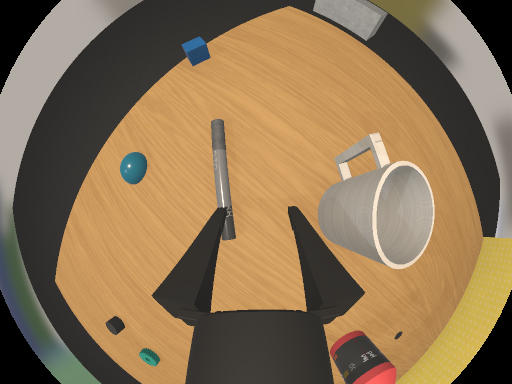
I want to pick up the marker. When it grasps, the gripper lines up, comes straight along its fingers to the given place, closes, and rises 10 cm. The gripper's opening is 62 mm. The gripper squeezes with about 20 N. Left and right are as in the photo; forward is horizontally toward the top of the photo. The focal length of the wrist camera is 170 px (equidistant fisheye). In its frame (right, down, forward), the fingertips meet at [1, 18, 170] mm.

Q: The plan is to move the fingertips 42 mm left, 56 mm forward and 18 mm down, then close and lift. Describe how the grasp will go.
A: It's held firmly, and lifts cleanly.
